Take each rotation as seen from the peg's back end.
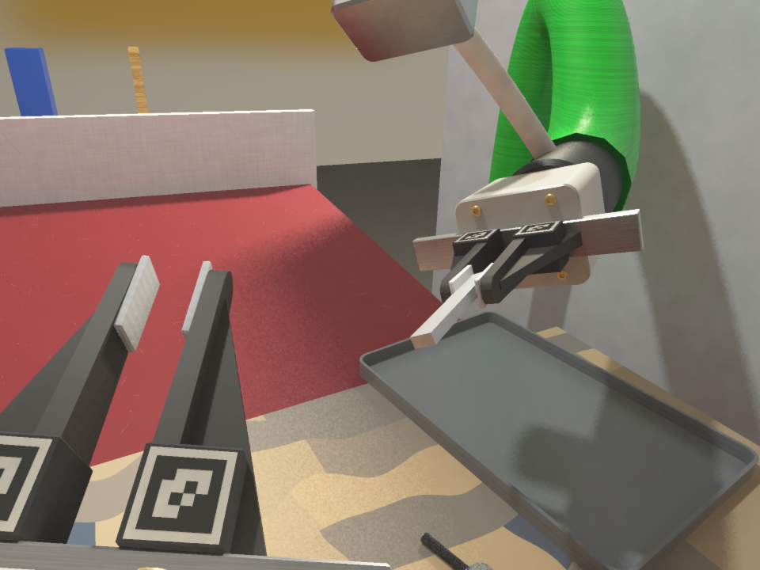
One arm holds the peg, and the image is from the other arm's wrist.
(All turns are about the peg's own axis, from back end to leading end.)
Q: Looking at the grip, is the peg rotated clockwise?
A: Yes
